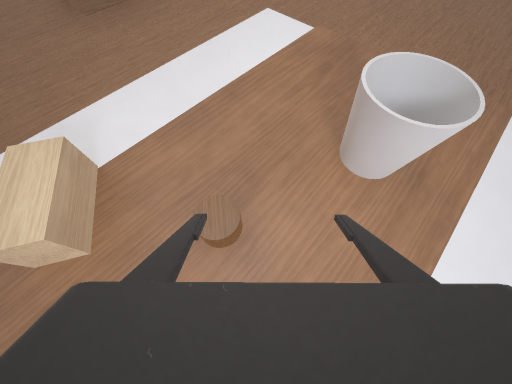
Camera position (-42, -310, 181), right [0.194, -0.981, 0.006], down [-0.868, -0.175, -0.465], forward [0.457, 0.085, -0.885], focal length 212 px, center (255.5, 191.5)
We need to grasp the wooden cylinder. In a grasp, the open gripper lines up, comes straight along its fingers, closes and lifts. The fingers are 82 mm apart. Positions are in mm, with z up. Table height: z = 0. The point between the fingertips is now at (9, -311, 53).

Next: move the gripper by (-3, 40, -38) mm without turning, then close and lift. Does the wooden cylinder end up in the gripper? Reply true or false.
true

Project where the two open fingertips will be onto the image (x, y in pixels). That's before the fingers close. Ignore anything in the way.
(167, 227) and (268, 227)

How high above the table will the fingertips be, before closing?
15 mm

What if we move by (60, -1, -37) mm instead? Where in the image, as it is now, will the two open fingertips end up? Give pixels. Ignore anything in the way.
(235, 170) and (323, 171)
